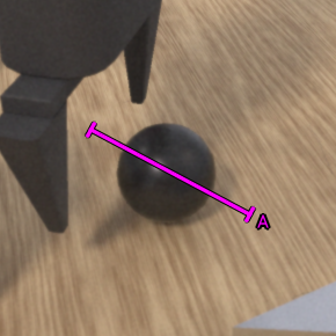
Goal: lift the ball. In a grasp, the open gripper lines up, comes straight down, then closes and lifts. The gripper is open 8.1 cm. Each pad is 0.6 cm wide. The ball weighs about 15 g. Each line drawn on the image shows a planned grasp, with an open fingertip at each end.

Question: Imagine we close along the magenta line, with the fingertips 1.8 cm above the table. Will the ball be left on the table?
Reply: No.
